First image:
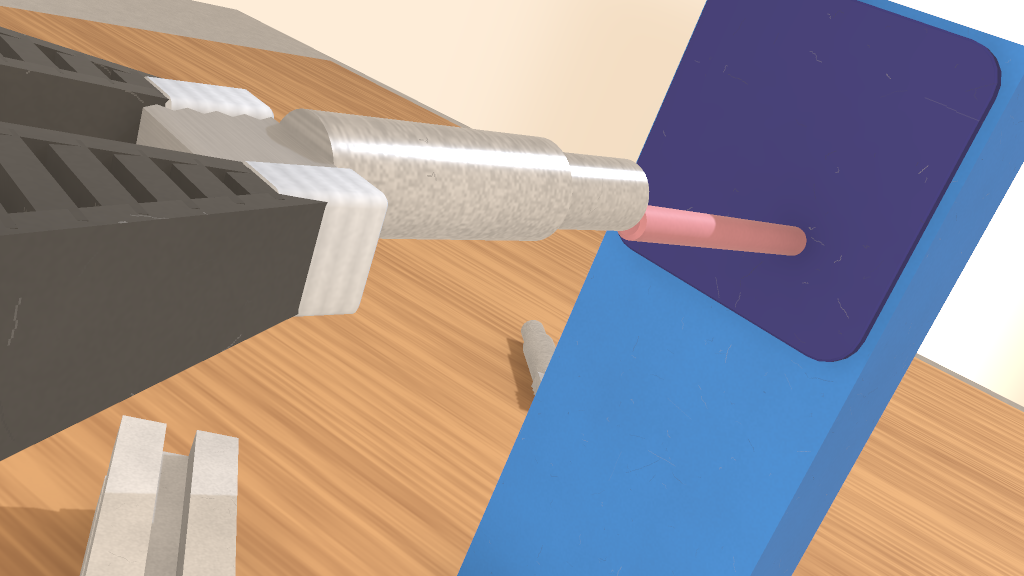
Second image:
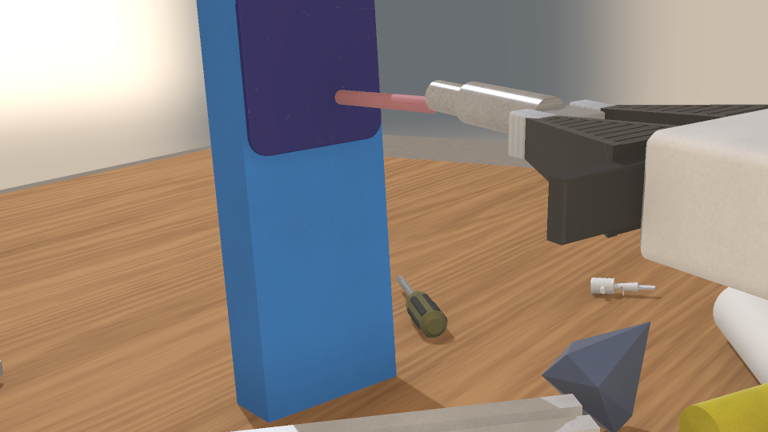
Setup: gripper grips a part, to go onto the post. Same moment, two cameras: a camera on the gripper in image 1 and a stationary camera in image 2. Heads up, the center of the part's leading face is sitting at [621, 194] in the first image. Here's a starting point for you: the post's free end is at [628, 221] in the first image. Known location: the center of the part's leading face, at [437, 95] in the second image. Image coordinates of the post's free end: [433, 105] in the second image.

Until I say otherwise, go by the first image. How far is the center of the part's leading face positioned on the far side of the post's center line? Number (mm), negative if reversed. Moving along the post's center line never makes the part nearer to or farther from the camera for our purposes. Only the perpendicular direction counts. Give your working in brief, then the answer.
The first image: leading end at [621, 194], post at [628, 221]
The second image: leading end at [437, 95], post at [433, 105]
Let g be the gap along the axis, d the offset away from the first image's camera, and s the offset downward in the first image
s ≈ -4.2 mm
In the first image it looks 1.6 mm out along the axis: 0.57 g + 0.82 d + 0.02 s = 1.6
In the second image it looks 0.8 mm out along the axis: 0.66 g - 0.66 d + 0.36 s = 0.8
Solving: g = 3.3 mm, d = -0.2 mm
Final answer: -0.2
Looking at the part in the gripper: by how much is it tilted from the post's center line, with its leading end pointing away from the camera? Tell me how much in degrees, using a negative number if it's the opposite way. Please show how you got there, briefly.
If it were straight, the part would be seen about 35° from end-on
It's seen about 40° from end-on
Its tail end leans 40 - 35 = 5° away from the camera, so its leading end points towards the camera
Final answer: -5
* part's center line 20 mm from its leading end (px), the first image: [535, 189]
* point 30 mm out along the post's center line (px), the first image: [509, 207]
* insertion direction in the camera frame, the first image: [0.66, 0.02, 0.75]
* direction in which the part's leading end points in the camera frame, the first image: [0.72, -0.02, 0.69]
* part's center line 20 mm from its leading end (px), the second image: [470, 102]
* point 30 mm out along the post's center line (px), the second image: [488, 109]
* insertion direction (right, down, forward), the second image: [-0.62, -0.15, 0.77]
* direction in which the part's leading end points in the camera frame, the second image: [-0.57, -0.23, 0.79]
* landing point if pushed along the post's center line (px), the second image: [431, 94]
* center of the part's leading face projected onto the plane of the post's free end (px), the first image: [633, 196]
